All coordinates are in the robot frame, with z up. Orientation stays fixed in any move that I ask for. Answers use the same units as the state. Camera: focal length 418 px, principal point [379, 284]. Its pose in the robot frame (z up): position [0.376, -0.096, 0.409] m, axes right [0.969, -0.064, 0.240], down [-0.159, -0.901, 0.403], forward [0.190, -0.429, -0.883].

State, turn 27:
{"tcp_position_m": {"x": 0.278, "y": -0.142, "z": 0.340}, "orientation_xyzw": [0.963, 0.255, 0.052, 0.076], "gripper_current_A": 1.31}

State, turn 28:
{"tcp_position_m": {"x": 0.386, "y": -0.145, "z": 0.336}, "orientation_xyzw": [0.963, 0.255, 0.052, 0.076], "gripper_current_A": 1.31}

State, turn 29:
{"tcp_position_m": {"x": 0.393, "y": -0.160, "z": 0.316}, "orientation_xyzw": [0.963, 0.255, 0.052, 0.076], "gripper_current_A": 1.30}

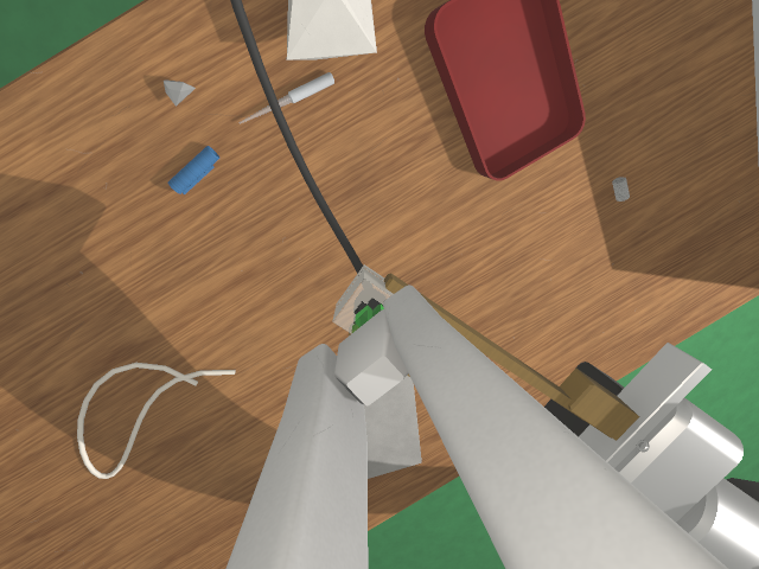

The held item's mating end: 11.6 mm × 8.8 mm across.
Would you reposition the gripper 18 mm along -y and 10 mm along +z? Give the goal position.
{"x": 0.393, "y": -0.178, "z": 0.326}
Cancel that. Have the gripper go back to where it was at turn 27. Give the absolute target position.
{"x": 0.278, "y": -0.142, "z": 0.340}
